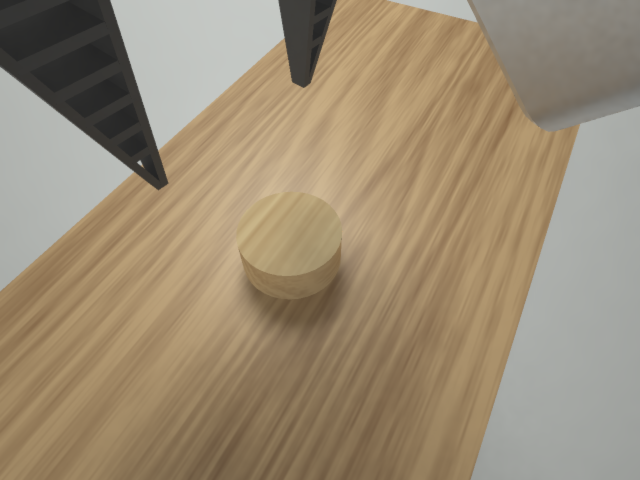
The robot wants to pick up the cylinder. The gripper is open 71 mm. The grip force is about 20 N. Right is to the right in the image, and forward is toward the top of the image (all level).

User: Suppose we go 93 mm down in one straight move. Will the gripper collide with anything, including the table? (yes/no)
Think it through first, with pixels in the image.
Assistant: Path of the gripper's tip: (236, 127) to (263, 260)
Height above the table: 66 mm to -27 mm
After 67 mm, a finger hits the table at (195, 278).
Answer: yes
